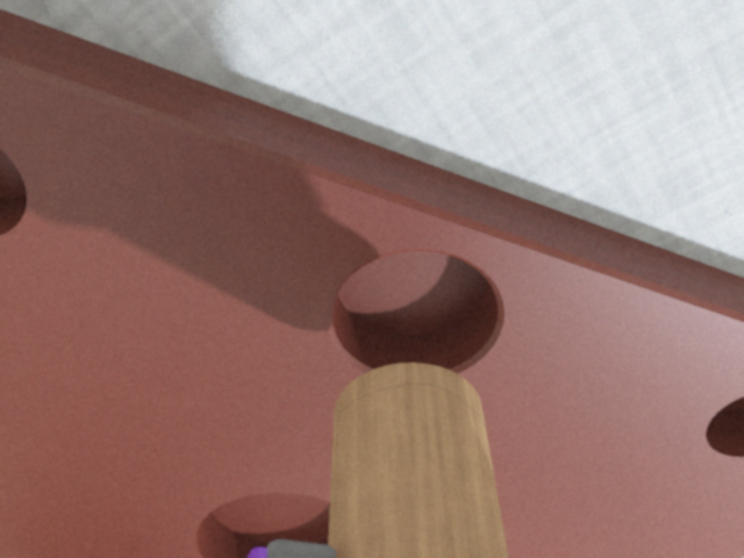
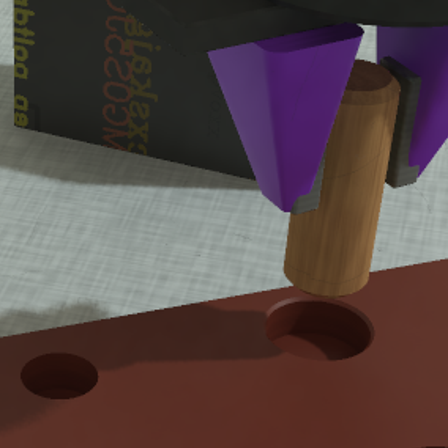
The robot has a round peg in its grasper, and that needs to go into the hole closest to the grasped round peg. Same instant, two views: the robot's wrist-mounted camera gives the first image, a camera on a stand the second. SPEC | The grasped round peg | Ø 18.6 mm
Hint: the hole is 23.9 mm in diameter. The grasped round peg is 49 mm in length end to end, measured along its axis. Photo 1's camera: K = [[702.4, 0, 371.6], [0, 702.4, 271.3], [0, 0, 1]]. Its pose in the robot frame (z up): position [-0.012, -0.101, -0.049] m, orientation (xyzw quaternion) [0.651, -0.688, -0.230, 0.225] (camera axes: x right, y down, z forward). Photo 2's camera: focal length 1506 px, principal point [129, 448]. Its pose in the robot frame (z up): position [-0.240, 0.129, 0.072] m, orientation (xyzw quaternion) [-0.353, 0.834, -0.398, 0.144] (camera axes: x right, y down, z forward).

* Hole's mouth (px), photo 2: [318, 327]
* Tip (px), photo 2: [324, 279]
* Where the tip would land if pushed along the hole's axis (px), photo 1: [402, 328]
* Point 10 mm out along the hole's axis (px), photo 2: [323, 290]
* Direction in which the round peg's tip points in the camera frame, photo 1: [-0.01, -0.61, 0.79]
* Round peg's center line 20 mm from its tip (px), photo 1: [416, 547]
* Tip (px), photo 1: [407, 403]
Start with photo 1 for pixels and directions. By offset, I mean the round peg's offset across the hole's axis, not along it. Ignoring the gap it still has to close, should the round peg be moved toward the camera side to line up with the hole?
Yes
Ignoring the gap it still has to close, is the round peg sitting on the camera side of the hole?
No
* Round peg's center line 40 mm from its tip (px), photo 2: [349, 114]
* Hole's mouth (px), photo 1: [415, 321]
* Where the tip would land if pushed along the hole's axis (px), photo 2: [316, 333]
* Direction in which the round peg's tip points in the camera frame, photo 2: [-0.04, 0.77, 0.64]
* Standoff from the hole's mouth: 14.3 mm
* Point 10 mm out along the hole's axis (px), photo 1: [419, 372]
